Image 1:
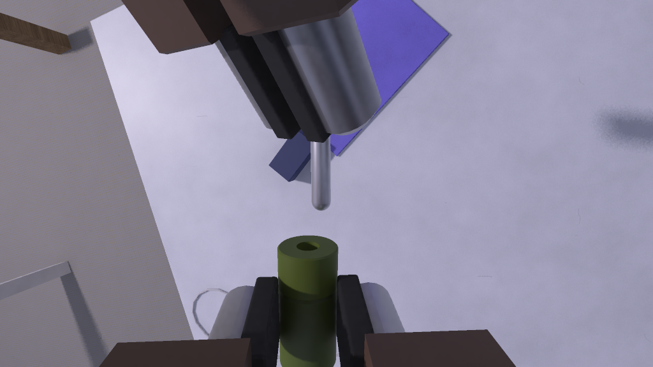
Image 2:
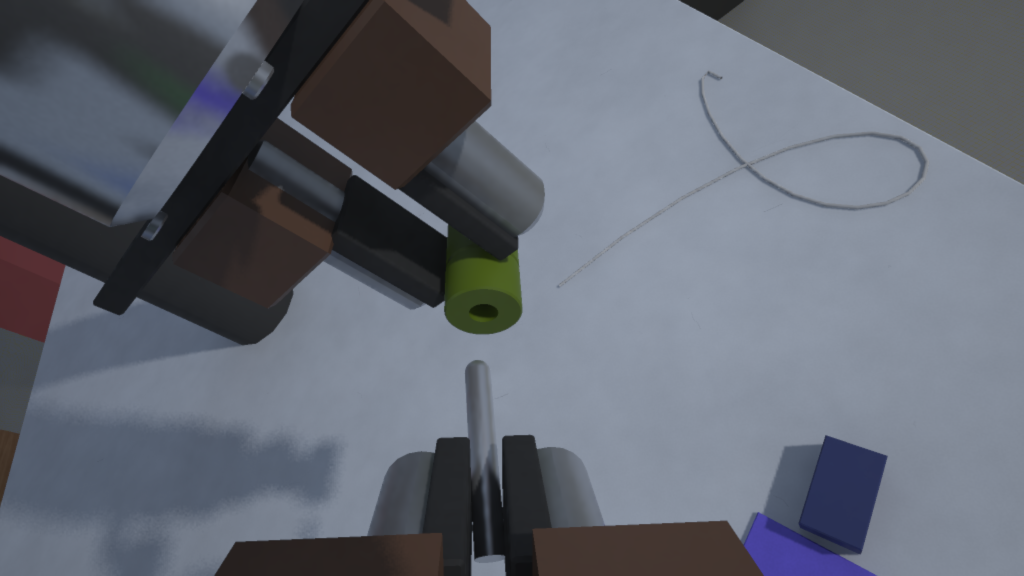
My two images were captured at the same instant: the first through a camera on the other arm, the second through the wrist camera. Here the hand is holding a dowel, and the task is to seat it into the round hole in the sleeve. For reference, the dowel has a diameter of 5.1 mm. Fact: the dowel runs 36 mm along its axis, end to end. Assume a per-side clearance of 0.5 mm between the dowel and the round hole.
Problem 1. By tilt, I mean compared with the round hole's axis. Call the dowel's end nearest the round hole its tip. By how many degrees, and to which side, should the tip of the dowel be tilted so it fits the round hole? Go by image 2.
3° to the right
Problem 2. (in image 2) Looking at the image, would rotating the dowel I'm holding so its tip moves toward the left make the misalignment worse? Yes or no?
Yes
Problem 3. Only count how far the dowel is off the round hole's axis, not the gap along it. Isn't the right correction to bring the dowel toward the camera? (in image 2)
Yes
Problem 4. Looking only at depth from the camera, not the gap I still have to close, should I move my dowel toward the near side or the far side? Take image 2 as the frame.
Toward the near side.
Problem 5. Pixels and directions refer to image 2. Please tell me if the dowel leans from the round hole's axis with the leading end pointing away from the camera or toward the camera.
toward
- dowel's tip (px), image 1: (321, 210)
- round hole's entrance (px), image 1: (307, 246)
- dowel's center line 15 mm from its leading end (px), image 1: (320, 153)
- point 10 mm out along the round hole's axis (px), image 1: (307, 210)
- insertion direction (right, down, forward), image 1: [-0.01, 0.98, 0.22]
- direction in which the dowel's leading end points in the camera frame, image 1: [0.01, 0.99, 0.17]
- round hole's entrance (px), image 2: (483, 313)
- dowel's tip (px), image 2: (476, 361)
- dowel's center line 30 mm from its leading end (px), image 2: (487, 519)
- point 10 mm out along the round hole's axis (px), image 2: (484, 354)
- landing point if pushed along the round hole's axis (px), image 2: (476, 323)
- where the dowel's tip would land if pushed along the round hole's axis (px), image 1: (321, 243)
